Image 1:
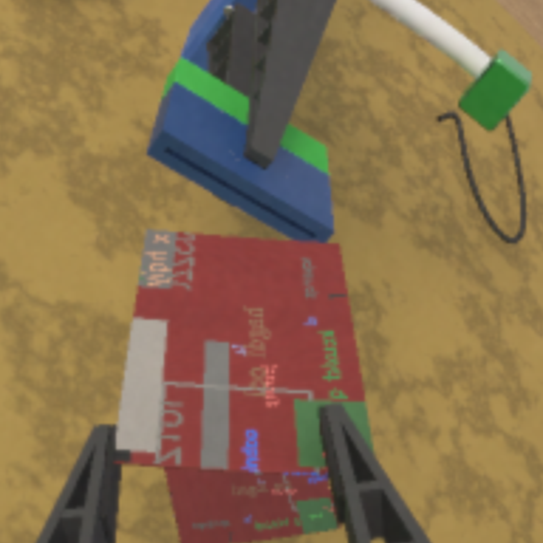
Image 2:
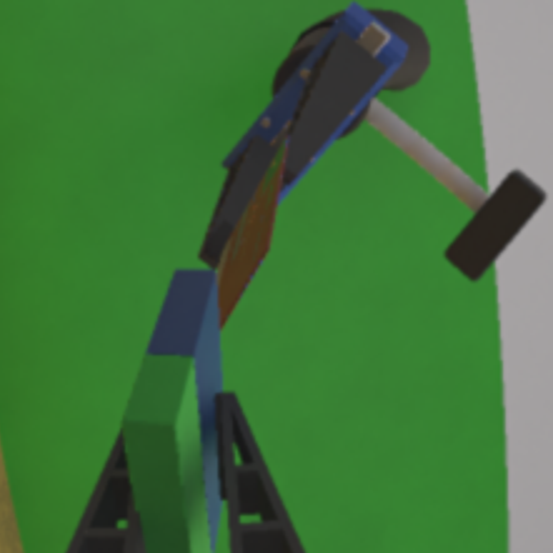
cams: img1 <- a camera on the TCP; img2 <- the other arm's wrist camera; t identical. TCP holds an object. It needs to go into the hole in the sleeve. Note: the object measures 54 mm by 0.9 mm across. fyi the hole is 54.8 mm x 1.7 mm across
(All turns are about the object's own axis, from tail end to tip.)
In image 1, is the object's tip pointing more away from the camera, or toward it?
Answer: Away
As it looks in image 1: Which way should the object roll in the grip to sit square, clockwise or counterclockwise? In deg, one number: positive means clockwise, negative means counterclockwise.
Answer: -10
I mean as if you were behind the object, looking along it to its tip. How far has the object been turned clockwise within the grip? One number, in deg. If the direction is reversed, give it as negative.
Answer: 10
